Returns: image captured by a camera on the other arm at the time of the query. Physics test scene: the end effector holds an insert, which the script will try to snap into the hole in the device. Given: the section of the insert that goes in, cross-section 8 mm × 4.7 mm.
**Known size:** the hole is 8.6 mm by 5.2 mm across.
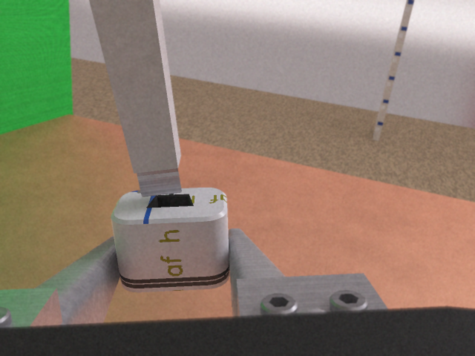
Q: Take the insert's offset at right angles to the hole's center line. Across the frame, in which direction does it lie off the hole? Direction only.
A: left
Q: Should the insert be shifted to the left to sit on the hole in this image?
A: No
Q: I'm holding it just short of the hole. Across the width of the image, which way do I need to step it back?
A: To the right.
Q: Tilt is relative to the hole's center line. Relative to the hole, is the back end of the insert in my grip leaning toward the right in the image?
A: No
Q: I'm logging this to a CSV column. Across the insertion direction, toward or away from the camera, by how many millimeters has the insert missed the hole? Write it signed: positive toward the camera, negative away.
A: -0.8
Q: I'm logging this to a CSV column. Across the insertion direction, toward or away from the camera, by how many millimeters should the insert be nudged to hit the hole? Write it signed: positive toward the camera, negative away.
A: 0.8
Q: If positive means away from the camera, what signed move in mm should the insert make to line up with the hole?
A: -0.8 mm
